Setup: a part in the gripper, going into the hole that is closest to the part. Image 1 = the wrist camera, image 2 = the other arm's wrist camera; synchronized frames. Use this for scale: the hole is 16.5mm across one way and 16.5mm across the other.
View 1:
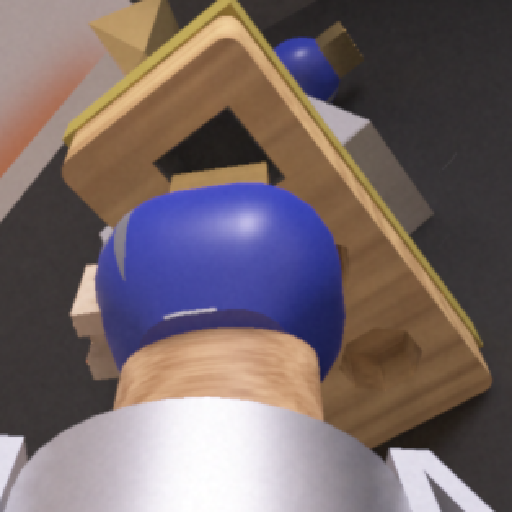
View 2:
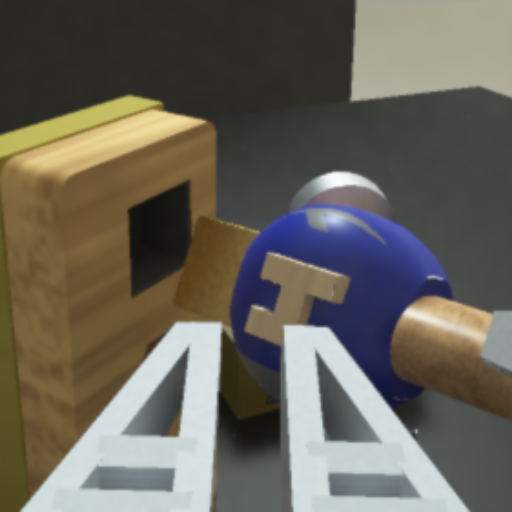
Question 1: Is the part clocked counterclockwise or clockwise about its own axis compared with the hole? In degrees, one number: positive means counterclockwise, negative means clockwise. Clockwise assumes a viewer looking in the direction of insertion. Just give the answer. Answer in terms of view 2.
-28.1
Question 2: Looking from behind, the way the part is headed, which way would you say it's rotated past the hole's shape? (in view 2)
Clockwise.
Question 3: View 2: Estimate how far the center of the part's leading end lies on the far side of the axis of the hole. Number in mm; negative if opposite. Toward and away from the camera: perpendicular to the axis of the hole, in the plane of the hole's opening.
1.1
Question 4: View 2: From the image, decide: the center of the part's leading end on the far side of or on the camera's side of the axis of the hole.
Far side
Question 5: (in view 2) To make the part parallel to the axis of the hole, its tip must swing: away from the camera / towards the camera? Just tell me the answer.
Towards
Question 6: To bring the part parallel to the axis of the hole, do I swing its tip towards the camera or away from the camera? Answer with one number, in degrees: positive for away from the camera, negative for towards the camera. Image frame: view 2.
-2.3
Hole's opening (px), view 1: [219, 170]
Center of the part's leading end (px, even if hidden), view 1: [226, 208]
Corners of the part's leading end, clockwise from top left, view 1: [175, 175], [264, 162], [275, 239], [192, 249]
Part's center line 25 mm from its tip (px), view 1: [222, 293]
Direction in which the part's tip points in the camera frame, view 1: [0.04, -0.59, 0.81]
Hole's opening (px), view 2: [161, 237]
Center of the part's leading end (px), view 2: [210, 264]
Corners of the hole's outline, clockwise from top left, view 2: [130, 210], [188, 182], [189, 261], [133, 294]
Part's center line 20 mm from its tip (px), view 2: [304, 296]
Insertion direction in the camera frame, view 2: [-0.84, -0.19, 0.51]
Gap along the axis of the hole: 11.2 mm
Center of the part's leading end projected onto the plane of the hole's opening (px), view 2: [161, 248]
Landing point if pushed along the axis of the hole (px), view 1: [226, 179]
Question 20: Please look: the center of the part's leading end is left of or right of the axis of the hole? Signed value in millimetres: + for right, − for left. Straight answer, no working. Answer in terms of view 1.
1.2
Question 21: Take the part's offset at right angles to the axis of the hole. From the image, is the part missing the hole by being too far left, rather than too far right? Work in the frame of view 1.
No
